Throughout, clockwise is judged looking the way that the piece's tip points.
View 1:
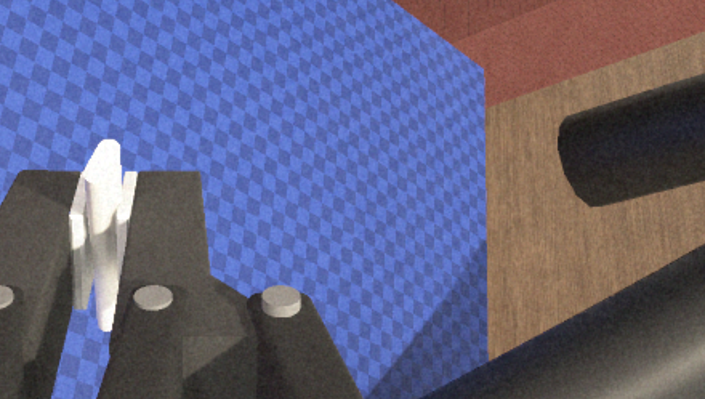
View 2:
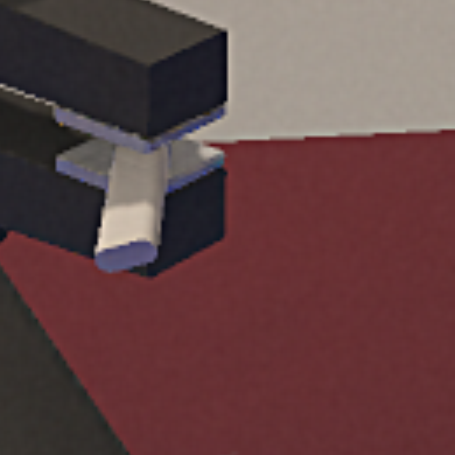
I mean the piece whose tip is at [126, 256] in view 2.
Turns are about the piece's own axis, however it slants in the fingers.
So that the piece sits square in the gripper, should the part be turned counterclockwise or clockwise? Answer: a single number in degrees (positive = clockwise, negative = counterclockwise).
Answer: -22

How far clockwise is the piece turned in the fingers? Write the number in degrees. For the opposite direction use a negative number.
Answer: 22

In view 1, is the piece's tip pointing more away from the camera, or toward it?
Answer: Away
